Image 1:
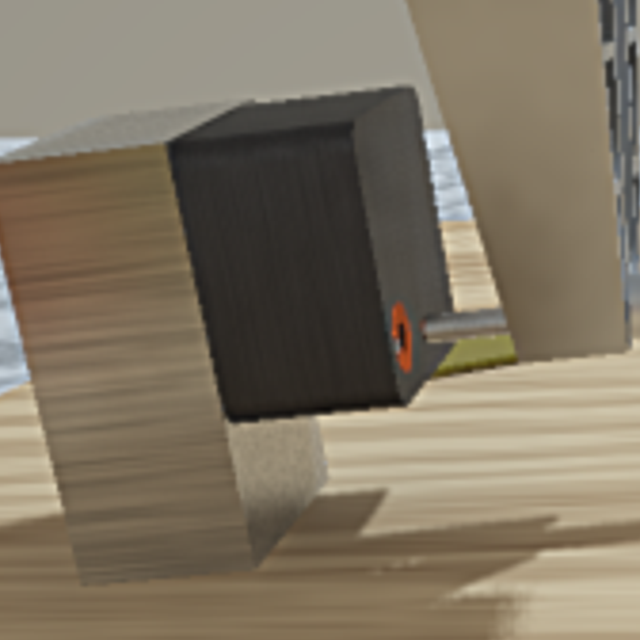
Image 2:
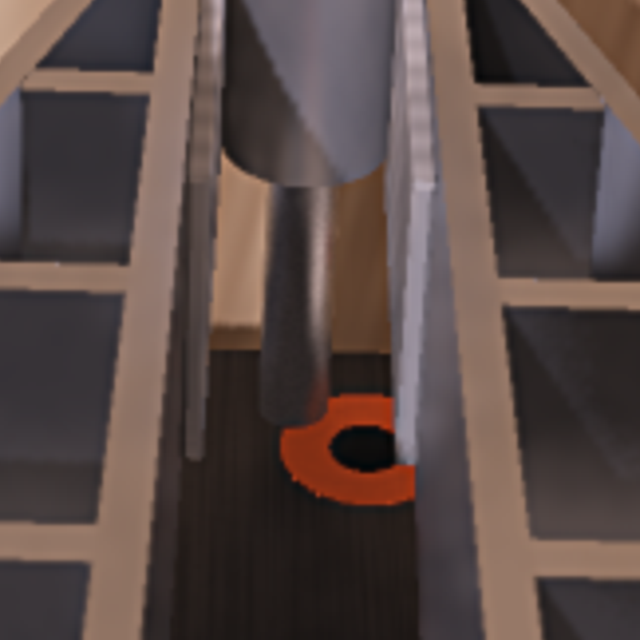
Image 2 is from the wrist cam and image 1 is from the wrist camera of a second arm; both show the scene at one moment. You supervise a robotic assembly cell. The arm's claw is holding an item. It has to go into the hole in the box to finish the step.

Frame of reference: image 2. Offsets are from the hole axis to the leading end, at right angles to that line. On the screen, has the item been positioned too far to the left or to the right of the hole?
It has been positioned too far to the left.
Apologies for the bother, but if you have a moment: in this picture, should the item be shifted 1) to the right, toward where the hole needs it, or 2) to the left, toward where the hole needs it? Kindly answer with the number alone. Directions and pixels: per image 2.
1
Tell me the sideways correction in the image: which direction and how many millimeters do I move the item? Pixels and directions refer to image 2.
Right, 4.3 mm
